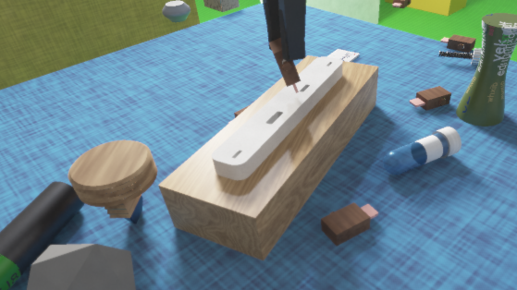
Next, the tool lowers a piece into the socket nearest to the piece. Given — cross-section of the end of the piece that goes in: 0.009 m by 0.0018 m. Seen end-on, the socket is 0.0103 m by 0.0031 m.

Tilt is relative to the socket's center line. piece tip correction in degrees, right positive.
-15
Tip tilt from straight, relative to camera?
7° away from the camera.
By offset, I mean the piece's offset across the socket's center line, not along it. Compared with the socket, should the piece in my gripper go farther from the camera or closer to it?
It should go farther from the camera.
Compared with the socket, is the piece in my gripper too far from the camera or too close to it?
It's too close to the camera.
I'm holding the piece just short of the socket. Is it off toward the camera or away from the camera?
It's off toward the camera.
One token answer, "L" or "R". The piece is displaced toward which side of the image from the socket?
L
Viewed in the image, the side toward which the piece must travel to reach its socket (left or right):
Right
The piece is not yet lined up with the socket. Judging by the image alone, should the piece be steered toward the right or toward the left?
Toward the right
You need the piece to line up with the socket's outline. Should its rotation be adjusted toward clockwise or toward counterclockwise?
It should be adjusted toward clockwise.
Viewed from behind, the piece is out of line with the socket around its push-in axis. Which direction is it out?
Counterclockwise
